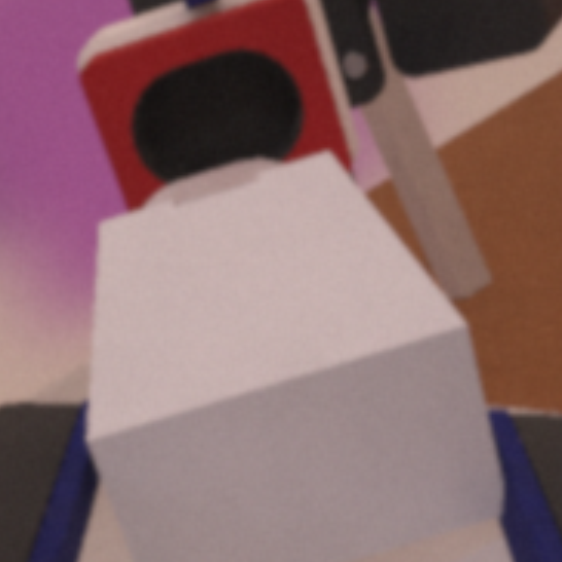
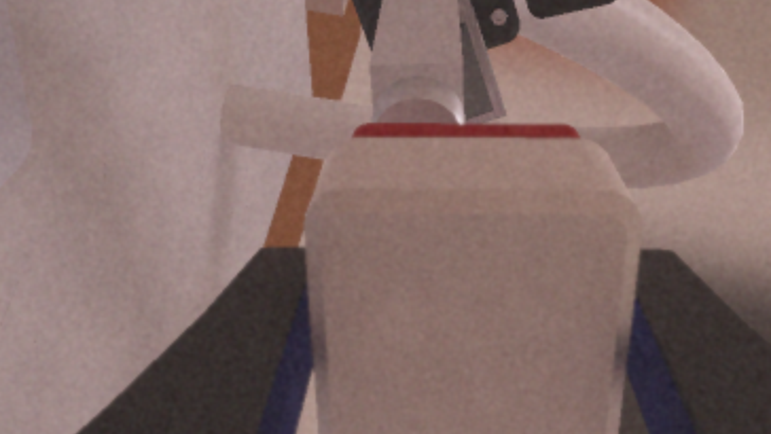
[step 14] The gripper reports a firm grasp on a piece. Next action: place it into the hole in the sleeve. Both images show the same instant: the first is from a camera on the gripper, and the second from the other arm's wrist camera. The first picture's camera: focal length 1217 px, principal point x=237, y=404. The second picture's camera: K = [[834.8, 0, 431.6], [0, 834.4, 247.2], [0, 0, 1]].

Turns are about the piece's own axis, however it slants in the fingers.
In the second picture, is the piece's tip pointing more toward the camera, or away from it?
Toward
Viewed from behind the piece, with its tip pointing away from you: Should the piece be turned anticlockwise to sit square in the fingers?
No
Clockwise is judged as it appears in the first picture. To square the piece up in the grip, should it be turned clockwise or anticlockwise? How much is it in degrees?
17 degrees clockwise
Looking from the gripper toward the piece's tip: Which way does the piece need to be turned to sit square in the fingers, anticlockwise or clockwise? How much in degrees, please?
17 degrees clockwise
